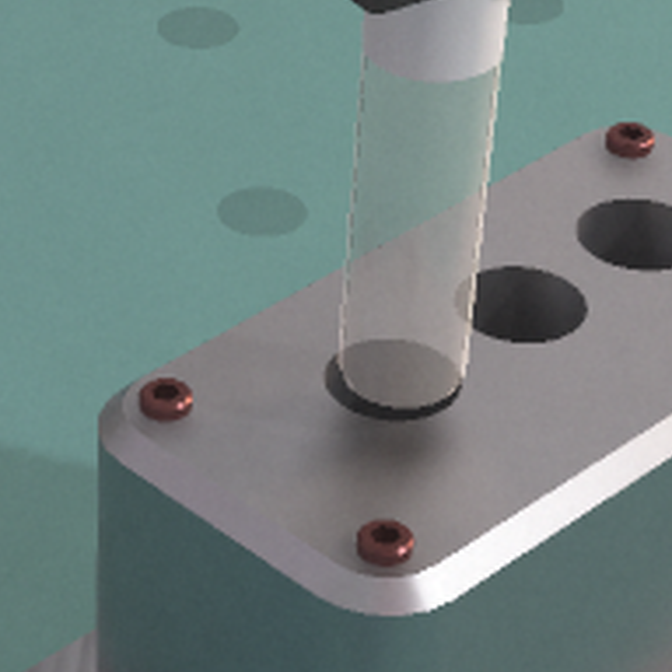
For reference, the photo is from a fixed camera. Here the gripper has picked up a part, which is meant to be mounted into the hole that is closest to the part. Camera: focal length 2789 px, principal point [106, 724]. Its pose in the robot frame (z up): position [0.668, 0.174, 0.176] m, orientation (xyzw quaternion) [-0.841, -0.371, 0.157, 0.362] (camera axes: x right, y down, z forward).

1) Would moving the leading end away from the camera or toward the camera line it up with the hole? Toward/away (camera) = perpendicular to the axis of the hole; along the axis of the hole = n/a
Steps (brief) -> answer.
Leading end at [400, 373], hole at [392, 379]
Gap along the axis ≈ 2.9 mm
Pushed straight in, it lands at [397, 405]
Its miss has a component of 25.4 px toward the camera
Scale that way ≈ 8.09 px/mm
Offset = 25.4 / 8.09 = 3.1 mm
Final answer: away
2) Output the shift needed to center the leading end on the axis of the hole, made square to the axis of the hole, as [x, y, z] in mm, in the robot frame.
[-2.4, 2.0, 0.0]
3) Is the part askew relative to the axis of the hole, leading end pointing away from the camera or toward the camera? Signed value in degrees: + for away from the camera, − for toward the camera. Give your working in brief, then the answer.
Leading end at [400, 373]
20 mm back along its center line: [423, 134]
If it were straight, that would be at [423, 134]
The difference has a component of 0.0 px away from the camera
At about 7.83 px/mm, that's 0.0 / 7.83 = 0.0 mm
Its top leans asin(0.0 / 20) = 0° that way
Final answer: 0
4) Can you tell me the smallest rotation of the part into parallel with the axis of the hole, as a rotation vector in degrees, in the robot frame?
[0, 0, 0]
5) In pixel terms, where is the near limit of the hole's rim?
[388, 420]
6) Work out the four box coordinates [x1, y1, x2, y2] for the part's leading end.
[344, 340, 457, 408]
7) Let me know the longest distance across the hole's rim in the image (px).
138
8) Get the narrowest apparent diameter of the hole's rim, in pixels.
82
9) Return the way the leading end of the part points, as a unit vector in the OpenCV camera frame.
[-0.01, 0.73, 0.69]
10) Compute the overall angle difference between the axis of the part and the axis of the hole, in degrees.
0
